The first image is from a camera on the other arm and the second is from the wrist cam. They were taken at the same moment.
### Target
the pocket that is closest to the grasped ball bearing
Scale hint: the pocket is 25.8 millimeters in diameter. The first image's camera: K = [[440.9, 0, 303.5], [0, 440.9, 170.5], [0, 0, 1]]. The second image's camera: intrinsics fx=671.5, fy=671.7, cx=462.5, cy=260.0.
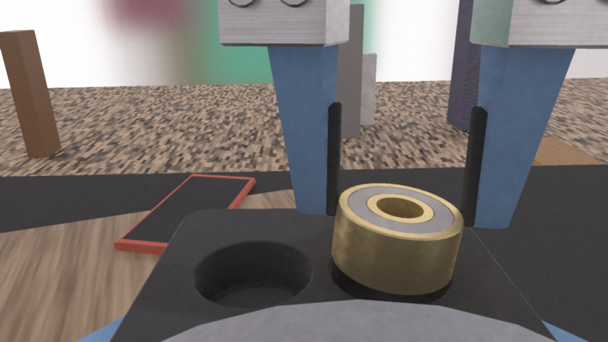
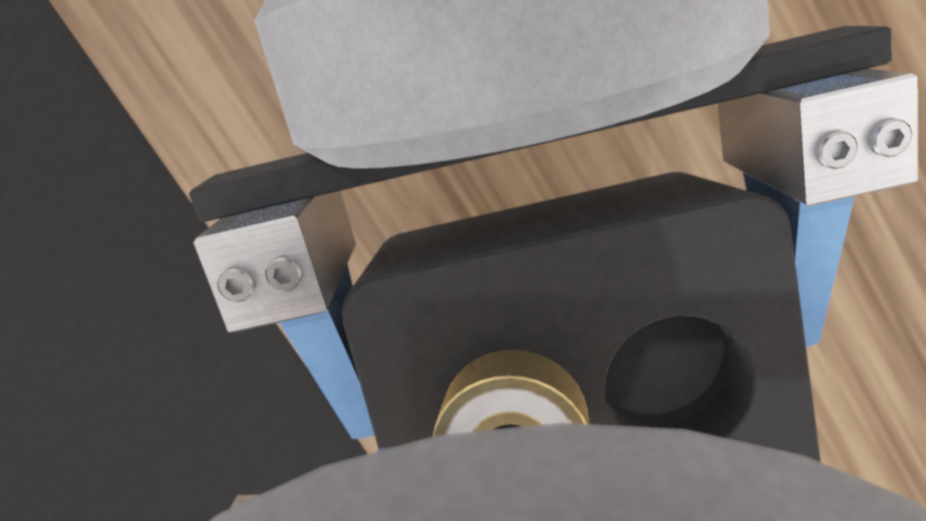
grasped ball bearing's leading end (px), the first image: [390, 257]
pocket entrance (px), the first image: [388, 269]
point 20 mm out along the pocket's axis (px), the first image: [394, 183]
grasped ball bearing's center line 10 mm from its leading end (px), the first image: [398, 215]
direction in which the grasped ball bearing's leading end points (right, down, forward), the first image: [-0.09, 0.93, 0.36]
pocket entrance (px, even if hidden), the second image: [514, 421]
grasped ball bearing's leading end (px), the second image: [514, 418]
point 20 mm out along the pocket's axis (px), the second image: [521, 482]
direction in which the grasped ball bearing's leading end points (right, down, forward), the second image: [0.11, -0.21, 0.97]
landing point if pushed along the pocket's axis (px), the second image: [513, 407]
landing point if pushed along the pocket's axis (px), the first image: [389, 275]

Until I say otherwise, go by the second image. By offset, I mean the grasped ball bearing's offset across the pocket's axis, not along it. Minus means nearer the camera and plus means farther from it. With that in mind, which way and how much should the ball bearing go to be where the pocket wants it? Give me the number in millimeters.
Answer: +2.6 mm

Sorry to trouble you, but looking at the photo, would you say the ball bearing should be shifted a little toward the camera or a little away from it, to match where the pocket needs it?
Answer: away

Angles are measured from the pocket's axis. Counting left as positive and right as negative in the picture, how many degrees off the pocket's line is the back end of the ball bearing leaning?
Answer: 6°

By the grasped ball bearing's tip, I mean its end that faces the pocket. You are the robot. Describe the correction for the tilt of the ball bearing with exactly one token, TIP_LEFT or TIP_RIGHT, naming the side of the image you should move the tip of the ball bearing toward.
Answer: TIP_LEFT
